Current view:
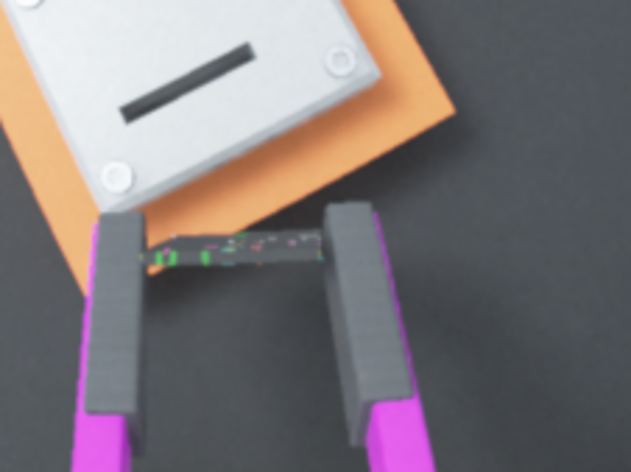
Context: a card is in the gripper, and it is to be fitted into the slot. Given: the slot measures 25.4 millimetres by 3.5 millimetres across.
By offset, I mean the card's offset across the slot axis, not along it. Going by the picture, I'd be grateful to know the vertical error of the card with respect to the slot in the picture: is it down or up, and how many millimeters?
Down, 26.5 mm

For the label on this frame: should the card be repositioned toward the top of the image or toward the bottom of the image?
Top

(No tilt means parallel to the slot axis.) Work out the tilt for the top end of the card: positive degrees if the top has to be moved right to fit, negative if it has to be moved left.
+4°

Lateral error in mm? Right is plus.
10.3 mm

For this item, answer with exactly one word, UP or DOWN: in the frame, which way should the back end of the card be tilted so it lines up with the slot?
UP

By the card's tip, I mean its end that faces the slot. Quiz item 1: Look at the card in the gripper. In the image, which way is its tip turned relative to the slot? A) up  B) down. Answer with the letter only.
A

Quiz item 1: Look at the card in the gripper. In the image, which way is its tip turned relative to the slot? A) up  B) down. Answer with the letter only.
A

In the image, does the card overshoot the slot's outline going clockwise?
Yes.

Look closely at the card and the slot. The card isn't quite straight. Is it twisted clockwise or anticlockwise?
clockwise
